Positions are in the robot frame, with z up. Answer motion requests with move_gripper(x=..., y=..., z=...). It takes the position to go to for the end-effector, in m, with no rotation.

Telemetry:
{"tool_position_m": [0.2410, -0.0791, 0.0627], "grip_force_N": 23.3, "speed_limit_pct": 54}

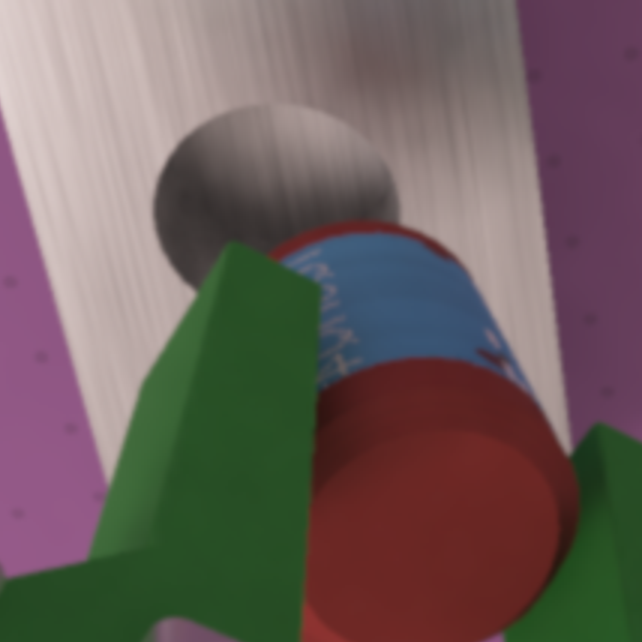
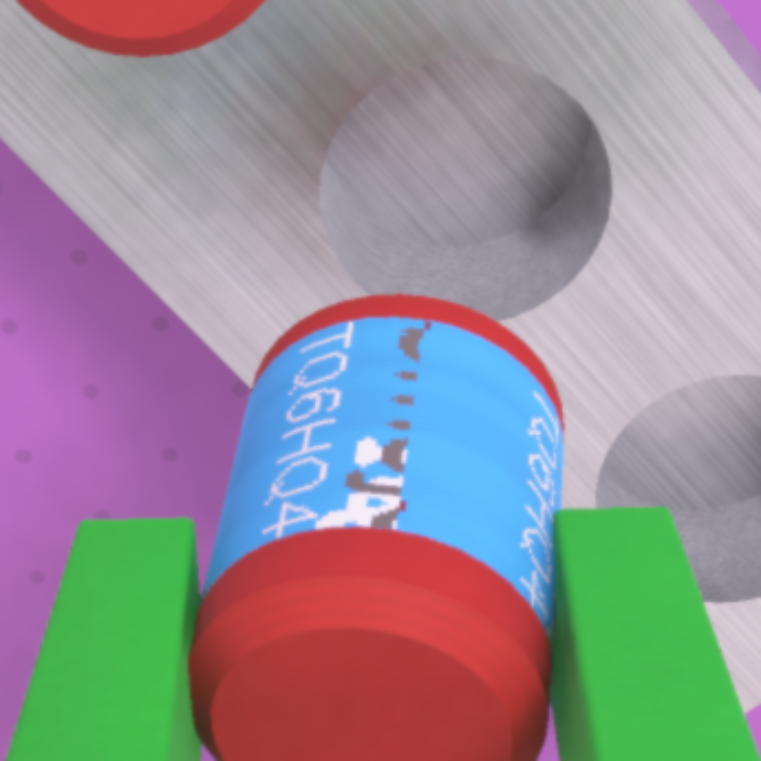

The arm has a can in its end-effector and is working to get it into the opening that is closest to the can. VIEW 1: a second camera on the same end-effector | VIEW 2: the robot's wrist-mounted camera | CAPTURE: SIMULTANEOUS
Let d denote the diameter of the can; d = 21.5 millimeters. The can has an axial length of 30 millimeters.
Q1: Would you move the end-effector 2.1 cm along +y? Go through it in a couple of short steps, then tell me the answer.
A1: Now at [0.2410, -0.0791, 0.0627]
Move by [0.0000, 0.0210, 0.0000]
x: 0.2410 + 0.0000 = 0.2410
y: -0.0791 + 0.0210 = -0.0581
z: 0.0627 + 0.0000 = 0.0627
=> move_gripper(x=0.2410, y=-0.0581, z=0.0627)

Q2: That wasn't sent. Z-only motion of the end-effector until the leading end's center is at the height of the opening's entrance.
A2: move_gripper(x=0.2410, y=-0.0791, z=0.0399)
